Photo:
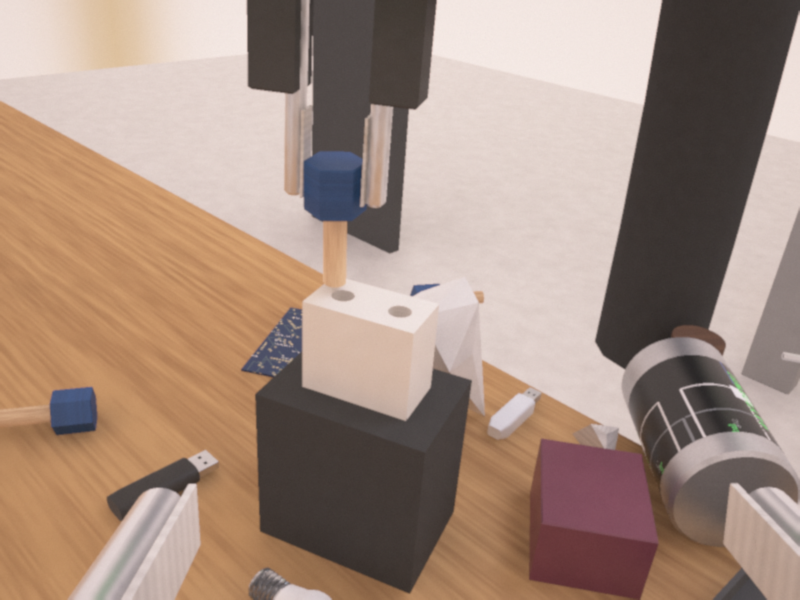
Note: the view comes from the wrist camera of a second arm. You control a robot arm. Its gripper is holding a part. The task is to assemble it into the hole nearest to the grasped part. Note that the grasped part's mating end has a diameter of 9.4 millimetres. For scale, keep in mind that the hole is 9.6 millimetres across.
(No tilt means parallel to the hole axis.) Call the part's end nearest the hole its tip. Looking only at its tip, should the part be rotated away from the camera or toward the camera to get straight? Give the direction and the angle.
Toward the camera, 2°
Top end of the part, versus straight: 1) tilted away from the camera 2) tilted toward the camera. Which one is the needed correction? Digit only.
1
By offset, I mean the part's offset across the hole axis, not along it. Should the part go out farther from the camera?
No
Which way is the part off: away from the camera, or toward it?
away
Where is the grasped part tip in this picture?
(334, 281)
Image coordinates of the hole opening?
(343, 295)
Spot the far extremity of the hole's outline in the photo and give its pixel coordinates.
(343, 290)
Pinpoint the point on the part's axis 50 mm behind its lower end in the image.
(335, 165)
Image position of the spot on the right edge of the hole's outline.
(354, 296)
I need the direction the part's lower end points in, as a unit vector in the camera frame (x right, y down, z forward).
[-0.05, 0.86, 0.51]
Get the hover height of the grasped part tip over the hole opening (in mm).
3.8 mm
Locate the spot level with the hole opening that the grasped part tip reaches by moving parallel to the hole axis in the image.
(334, 290)
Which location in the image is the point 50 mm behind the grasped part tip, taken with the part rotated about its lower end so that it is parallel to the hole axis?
(337, 164)
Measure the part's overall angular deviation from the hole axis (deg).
2 degrees
